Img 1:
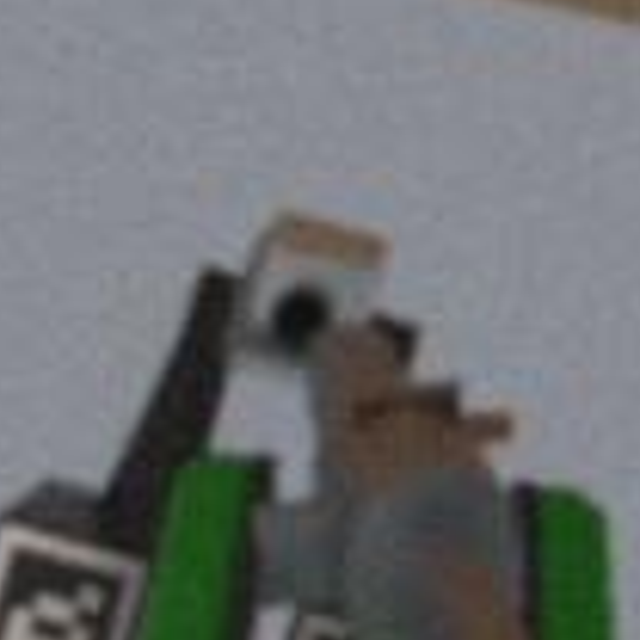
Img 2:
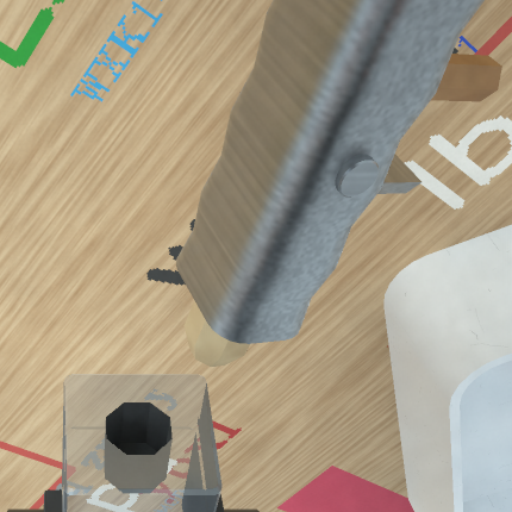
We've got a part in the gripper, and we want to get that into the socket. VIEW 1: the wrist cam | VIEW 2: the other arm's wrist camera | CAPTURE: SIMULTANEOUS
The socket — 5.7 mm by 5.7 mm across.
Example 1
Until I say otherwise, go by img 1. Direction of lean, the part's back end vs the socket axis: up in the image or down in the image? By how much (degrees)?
down, 2 deg

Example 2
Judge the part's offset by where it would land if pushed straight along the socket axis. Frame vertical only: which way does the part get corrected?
Toward the top

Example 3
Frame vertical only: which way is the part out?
Toward the bottom

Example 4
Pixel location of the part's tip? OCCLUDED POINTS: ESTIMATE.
(340, 359)

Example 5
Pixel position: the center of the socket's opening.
(300, 321)

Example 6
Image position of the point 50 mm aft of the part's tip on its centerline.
(437, 583)

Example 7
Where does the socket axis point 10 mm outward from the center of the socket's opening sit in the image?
(289, 343)

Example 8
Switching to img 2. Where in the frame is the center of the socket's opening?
(138, 427)

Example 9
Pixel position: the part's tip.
(209, 351)

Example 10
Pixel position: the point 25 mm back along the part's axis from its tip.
(358, 29)

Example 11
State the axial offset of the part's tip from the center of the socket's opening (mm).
10.0 mm

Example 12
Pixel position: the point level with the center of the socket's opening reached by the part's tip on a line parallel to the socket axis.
(194, 429)

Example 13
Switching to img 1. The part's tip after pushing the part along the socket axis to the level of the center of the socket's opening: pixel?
(347, 336)
